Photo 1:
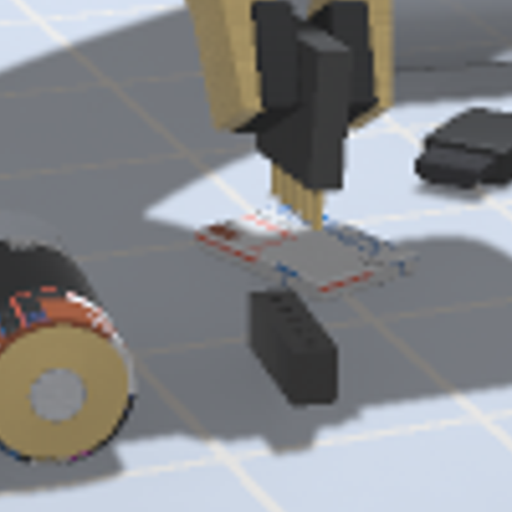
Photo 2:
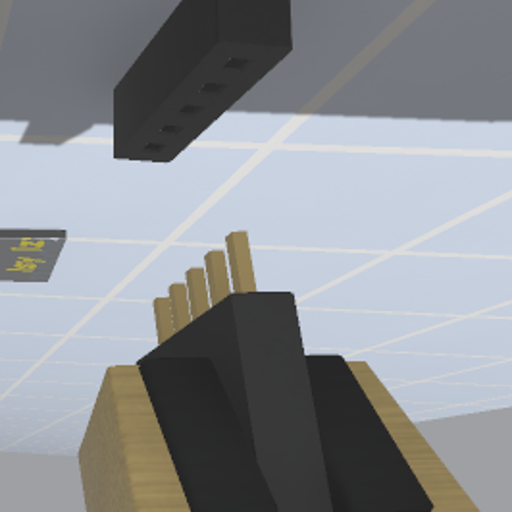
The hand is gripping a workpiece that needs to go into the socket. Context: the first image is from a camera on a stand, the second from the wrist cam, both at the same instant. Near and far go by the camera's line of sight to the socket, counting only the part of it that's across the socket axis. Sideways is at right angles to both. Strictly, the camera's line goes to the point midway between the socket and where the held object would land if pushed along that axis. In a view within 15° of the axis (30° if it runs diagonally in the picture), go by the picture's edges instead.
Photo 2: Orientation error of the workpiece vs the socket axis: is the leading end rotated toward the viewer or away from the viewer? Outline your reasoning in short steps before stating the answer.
If it were straight, the workpiece would be seen about 73° from end-on
It's seen about 71° from end-on
Its back end leans 73 - 71 = 2° toward the viewer, so its leading end points away from the viewer
So: Away
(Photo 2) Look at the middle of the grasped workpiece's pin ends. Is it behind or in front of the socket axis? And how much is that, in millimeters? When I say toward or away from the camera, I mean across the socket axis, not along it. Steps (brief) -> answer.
Photo 2: leading end at [194, 270], socket at [190, 111]
Photo 1: leading end at [295, 212], socket at [292, 319]
Let g be the gap along the axis, d the offset away from photo 2's camera, and s the offset to the right in photo 2
s ≈ 0.1 mm
In photo 2 it looks 17.8 mm out along the axis: 0.89 g + 0.45 d = 17.8
In photo 1 it looks 18.4 mm out along the axis: 0.92 g - 0.28 d + 0.26 s = 18.4
Solving: g = 20.0 mm, d = 0.0 mm
So: 0.0 mm
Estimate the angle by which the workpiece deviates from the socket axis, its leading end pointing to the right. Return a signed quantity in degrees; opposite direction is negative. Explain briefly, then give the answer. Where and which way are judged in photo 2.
Leading end at [194, 270]
10 mm back along its center line: [206, 353]
If it were straight, that would be at [196, 355]
The difference has a component of 10.3 px to the right
At about 9.76 px/mm, that's 10.3 / 9.76 = 1.1 mm
Its back end leans asin(1.1 / 10) = 6° that way, so its leading end points to the left
So: -6
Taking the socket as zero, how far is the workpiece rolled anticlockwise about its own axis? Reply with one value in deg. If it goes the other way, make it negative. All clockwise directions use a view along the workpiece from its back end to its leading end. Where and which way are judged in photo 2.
4
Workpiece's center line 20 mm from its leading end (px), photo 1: [303, 98]
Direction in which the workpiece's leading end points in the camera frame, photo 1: [-0.10, 0.96, 0.25]
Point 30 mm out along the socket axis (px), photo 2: [195, 356]
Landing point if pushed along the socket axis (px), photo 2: [191, 111]
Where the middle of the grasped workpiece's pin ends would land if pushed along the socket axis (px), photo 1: [293, 319]
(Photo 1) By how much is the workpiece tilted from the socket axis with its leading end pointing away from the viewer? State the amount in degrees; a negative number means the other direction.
-6
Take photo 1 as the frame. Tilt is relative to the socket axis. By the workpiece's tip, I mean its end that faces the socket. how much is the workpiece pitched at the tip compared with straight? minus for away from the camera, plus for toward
+6°
